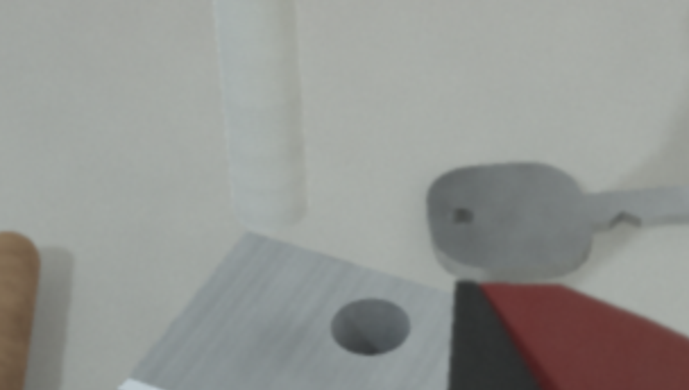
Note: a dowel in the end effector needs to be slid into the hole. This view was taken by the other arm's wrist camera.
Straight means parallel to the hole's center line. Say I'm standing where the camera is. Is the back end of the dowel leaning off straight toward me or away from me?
Toward

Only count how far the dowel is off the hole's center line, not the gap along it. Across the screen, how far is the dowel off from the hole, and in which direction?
10.7 mm to the left

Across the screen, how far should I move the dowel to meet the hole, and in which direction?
10.7 mm to the right

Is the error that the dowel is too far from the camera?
Yes

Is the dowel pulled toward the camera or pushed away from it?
pushed

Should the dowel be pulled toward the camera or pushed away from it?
pulled
